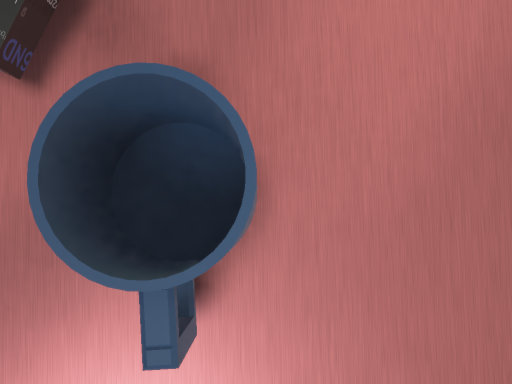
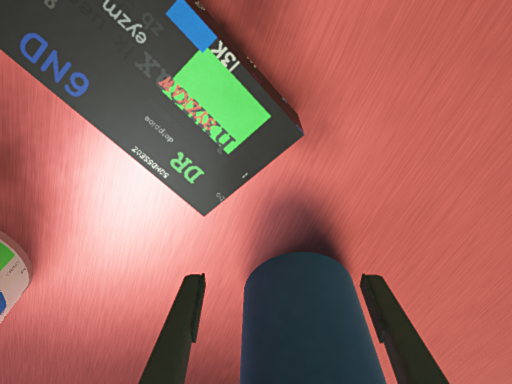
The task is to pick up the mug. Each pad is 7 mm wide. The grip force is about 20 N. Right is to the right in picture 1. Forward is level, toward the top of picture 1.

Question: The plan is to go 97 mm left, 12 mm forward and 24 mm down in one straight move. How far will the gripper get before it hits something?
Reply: All the way
